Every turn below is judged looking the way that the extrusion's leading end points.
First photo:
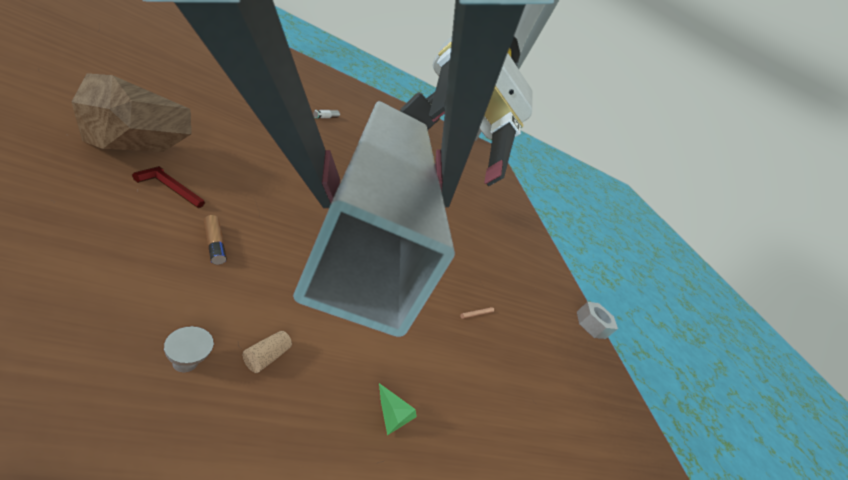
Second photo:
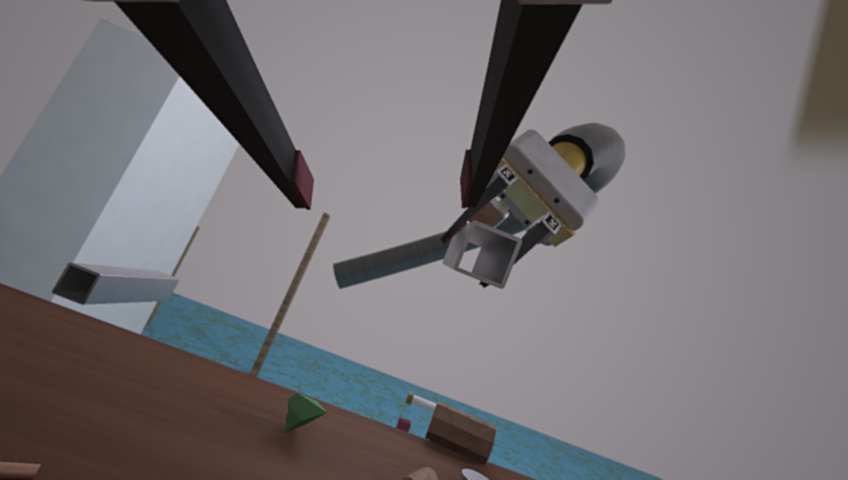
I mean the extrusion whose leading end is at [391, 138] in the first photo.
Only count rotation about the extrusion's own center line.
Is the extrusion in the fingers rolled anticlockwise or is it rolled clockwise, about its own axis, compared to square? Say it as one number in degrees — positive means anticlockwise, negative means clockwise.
-27
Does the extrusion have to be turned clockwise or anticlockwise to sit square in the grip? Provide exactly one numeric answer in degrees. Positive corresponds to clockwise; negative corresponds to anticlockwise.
-27
